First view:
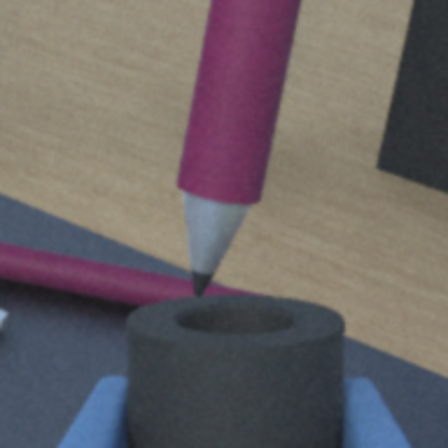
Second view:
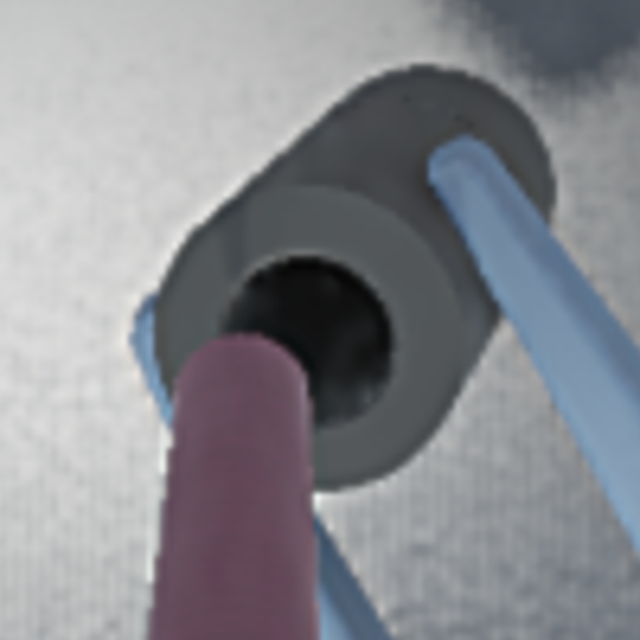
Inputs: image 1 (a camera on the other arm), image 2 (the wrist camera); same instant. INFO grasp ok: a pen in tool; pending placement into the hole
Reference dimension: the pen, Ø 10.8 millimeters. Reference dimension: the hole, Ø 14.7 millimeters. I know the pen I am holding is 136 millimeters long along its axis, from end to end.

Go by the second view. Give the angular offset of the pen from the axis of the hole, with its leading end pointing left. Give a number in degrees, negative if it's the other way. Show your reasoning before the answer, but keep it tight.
Leading end at (242, 355)
50 mm back along its center line: (236, 545)
If it were straight, that would be at (80, 539)
The difference has a component of 151.7 px right
At about 14.22 px/mm, that's 151.7 / 14.22 = 10.7 mm
Its tail end leans asin(10.7 / 50) = 12° that way, so its leading end points left
=> 12
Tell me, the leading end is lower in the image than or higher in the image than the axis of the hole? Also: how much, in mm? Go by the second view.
Lower, 0.9 mm
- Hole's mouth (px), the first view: (236, 318)
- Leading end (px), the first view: (198, 294)
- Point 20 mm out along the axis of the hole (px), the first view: (237, 159)
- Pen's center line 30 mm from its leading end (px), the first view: (243, 62)
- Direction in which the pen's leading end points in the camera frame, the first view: [-0.19, 0.97, 0.18]
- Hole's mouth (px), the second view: (306, 341)
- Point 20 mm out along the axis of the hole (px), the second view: (255, 403)
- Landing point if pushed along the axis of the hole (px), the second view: (249, 348)
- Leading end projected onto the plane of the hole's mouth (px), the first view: (198, 314)
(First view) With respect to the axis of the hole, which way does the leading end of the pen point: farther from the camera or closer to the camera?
Farther
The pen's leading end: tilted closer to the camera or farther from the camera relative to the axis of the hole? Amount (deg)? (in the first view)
Farther, 6°
